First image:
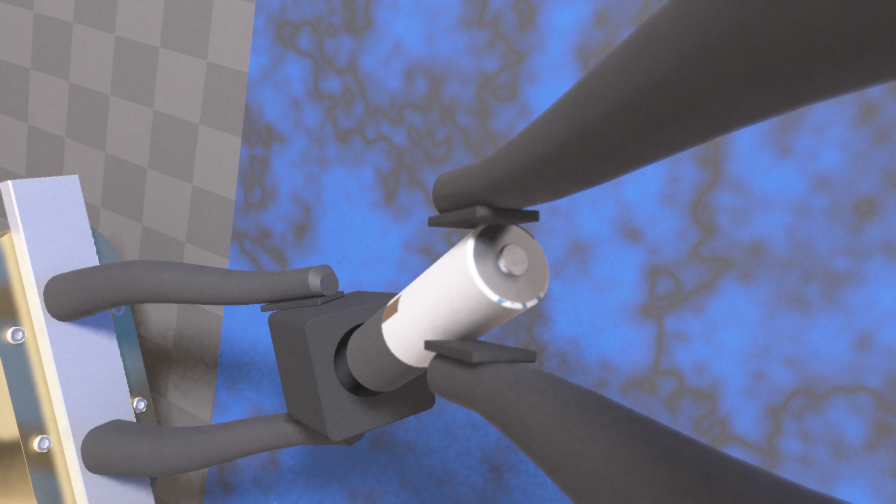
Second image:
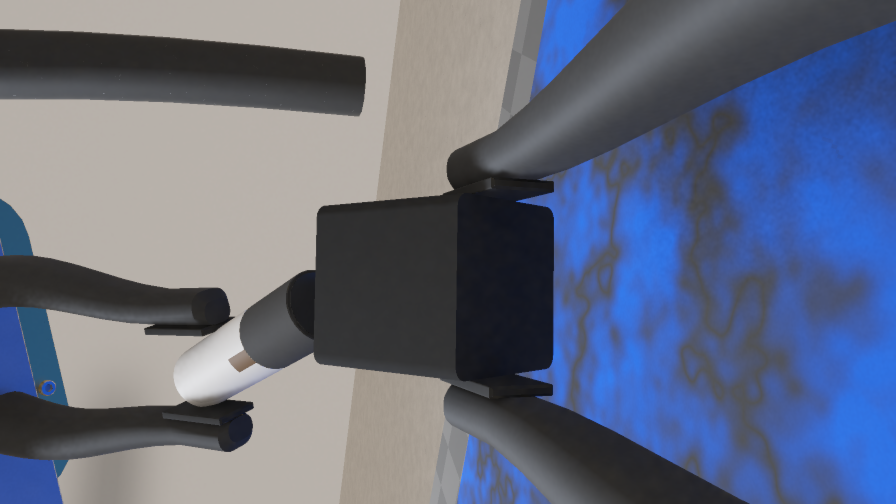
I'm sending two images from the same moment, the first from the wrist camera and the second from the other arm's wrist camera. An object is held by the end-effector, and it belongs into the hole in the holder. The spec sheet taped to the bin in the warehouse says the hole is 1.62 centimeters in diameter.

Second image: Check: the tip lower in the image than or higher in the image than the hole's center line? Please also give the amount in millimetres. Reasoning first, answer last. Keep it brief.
Tip at (320, 304), hole at (366, 294)
Gap along the axis ≈ 10.3 mm
Pushed straight in, it lands at (359, 306)
Its miss has a component of 12.1 px toward the bottom of the picture
Scale that way ≈ 5.62 px/mm
Offset = 12.1 / 5.62 = 2.2 mm
Answer: lower, 2.2 mm

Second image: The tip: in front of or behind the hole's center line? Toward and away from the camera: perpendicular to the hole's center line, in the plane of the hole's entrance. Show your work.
The second image: tip at (320, 304), hole at (366, 294)
The first image: tip at (379, 357), hole at (369, 359)
Let g be the gap along the axis, d the offset away from the second image's camera, and s the offset downward in the second image
s ≈ 2.1 mm
In the second image it looks 8.4 mm out along the axis: 0.7 g - 0.72 d + 0.01 s = 8.4
In the first image it looks 1.8 mm out along the axis: 0.4 g + 0.78 d - 0.48 s = 1.8
Solving: g = 10.3 mm, d = -1.7 mm
Answer: in front

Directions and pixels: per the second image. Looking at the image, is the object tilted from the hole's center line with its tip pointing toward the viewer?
yes

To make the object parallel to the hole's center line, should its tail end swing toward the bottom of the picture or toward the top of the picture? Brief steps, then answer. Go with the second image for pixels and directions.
Tip at (320, 304)
50 mm back along its center line: (203, 376)
If it were straight, that would be at (176, 298)
The difference has a component of 77.7 px toward the bottom of the picture
At about 4.37 px/mm, that's 77.7 / 4.37 = 17.8 mm
Its tail end leans asin(17.8 / 50) = 21° that way, so its tip points toward the top of the picture
Answer: up
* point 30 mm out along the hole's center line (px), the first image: (433, 377)
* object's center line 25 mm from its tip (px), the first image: (434, 316)
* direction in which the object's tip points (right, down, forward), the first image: [-0.46, 0.40, 0.79]
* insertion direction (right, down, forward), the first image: [-0.48, 0.03, 0.88]
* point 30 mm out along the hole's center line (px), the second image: (263, 291)
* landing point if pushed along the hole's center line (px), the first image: (360, 352)
